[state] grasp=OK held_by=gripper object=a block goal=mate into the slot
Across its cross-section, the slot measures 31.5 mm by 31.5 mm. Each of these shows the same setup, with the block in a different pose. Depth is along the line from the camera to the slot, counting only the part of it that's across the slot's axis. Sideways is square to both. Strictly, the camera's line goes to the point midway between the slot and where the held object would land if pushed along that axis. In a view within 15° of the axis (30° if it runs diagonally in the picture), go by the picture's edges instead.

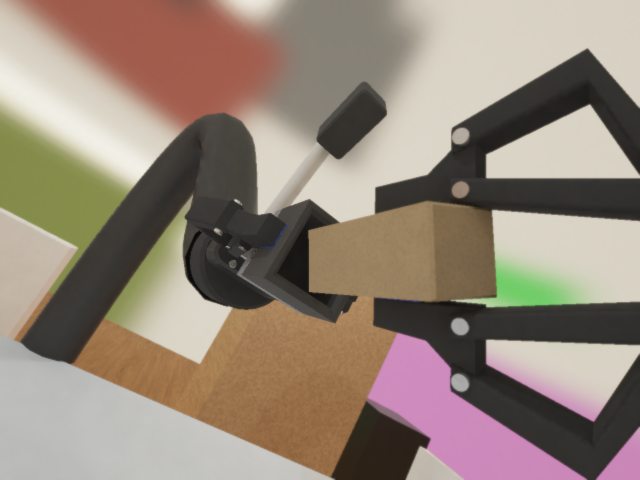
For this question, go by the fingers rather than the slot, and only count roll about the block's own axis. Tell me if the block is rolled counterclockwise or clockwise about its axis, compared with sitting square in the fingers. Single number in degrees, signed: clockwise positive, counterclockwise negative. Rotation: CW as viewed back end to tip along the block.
0

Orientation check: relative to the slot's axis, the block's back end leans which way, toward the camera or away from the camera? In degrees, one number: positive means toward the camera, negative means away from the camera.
-1

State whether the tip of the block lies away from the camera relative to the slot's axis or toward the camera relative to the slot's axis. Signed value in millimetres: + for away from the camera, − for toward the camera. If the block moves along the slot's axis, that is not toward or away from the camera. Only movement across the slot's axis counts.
-0.1
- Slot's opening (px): (323, 261)
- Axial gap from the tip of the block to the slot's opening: 10.3 mm

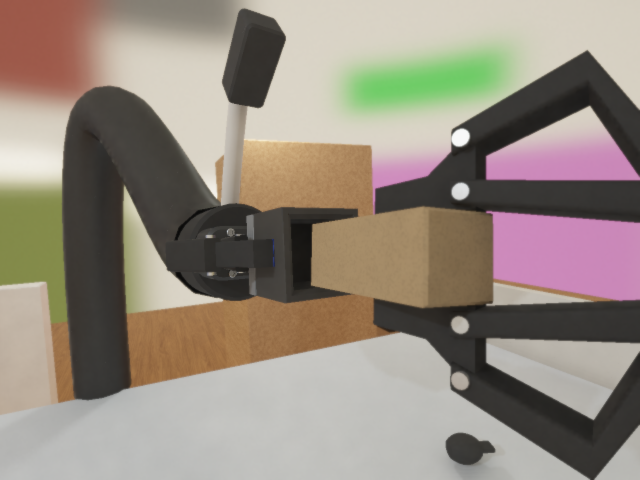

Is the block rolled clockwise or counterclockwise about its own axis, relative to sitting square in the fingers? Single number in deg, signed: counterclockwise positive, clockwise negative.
0

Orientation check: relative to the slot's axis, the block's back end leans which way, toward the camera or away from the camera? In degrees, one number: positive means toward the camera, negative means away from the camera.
+5

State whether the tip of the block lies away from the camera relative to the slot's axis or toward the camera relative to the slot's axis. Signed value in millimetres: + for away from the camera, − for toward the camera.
+0.1
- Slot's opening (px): (324, 252)
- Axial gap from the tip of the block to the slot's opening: 10.2 mm

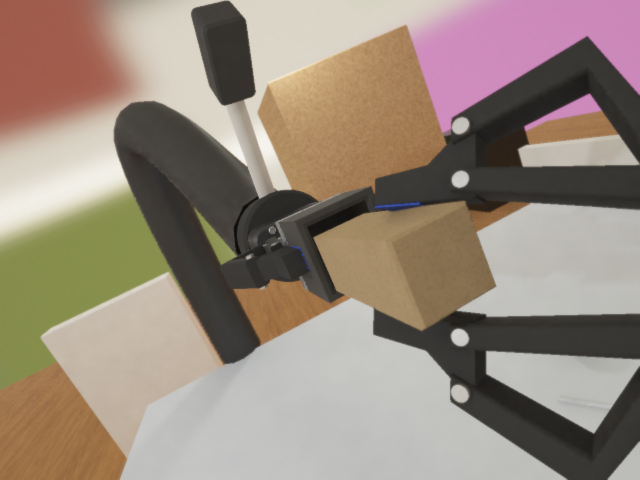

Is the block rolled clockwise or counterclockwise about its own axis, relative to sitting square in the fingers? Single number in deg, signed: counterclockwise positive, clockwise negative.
+26

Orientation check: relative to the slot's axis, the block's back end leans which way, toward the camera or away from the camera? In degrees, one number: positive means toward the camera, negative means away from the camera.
+2

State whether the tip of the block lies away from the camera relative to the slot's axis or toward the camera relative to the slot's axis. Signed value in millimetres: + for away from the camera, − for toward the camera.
-4.2
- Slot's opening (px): (351, 243)
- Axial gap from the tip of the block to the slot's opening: 9.2 mm

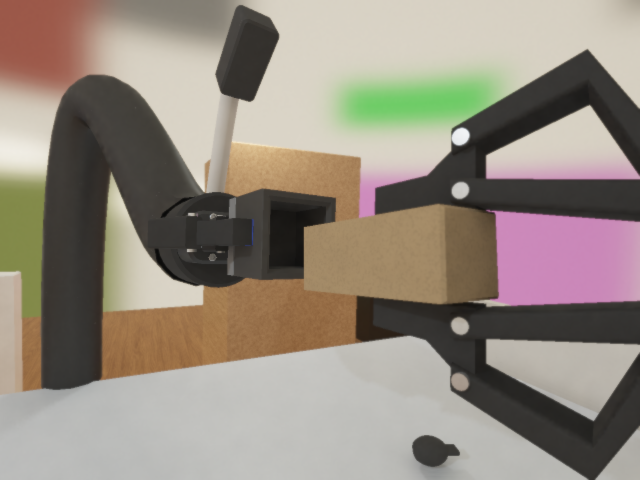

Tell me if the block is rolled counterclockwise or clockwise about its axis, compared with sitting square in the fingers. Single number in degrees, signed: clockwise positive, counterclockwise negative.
0

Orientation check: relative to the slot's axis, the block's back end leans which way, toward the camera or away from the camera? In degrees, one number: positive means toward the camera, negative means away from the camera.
0

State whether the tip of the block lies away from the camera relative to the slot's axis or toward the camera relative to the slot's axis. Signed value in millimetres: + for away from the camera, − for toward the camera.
-0.6
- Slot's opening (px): (301, 235)
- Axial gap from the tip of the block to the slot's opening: 22.6 mm

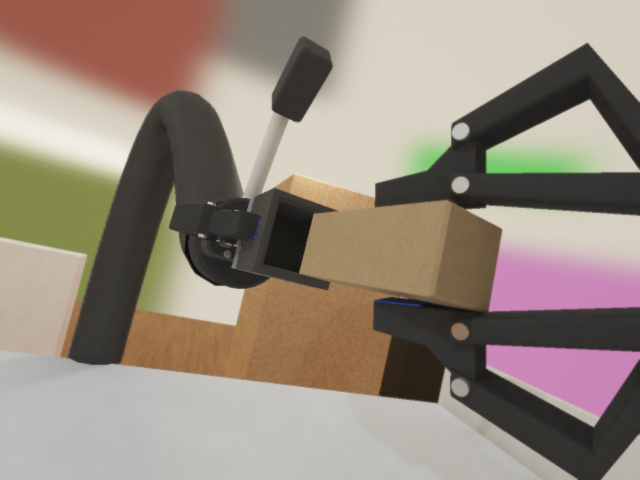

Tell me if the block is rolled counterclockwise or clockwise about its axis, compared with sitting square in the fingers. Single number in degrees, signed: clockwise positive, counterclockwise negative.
+13

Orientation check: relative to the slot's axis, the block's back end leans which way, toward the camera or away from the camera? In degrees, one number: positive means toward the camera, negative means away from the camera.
-6

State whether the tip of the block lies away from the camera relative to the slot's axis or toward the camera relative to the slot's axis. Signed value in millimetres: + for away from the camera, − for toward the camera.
+1.2
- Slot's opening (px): (302, 240)
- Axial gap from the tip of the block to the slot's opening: 26.6 mm

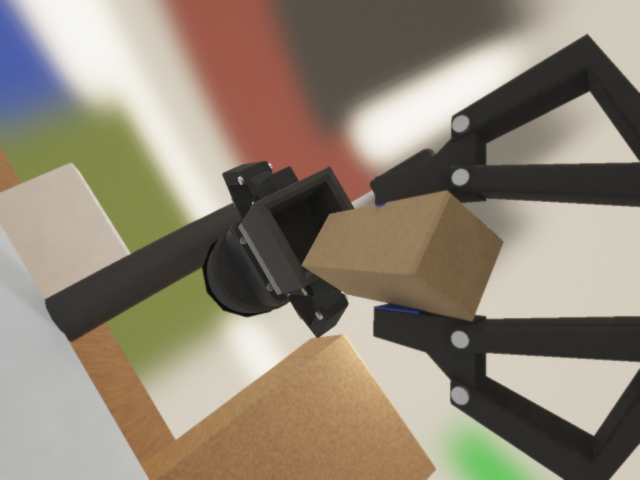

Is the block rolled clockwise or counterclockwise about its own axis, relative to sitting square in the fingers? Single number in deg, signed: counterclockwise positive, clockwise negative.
-30
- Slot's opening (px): (317, 223)
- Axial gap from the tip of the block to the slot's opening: 3.4 mm

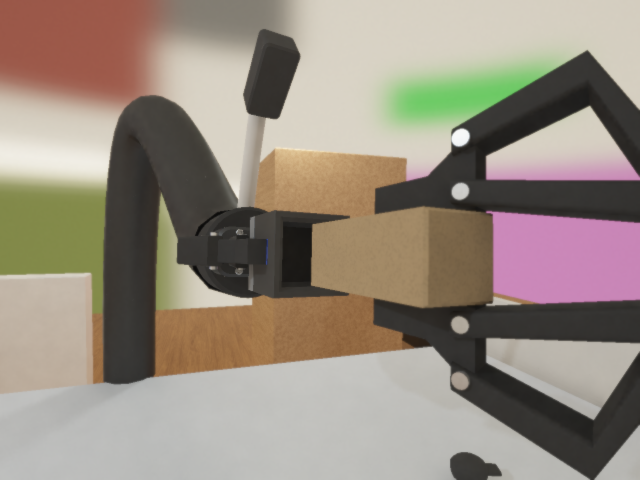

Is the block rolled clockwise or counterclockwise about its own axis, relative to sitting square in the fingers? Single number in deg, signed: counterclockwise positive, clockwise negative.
0

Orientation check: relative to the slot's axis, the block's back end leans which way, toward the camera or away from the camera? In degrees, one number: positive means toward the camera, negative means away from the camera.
0

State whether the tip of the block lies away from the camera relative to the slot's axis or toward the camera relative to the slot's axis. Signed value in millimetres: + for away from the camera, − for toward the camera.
0.0
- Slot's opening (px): (313, 254)
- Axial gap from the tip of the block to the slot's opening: 23.6 mm

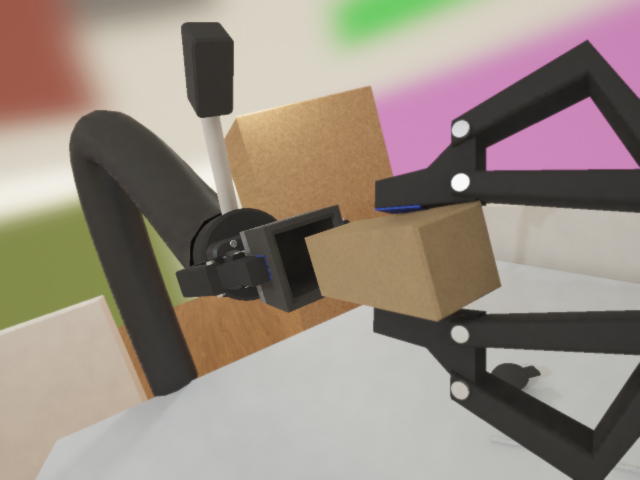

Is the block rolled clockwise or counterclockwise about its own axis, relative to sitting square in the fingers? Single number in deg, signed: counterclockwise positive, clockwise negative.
+19

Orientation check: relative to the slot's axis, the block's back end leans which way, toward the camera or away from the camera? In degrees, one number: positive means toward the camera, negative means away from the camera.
0

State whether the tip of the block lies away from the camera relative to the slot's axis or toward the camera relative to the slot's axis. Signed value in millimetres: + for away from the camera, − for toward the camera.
+1.4
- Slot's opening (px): (314, 256)
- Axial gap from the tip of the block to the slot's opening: 20.0 mm
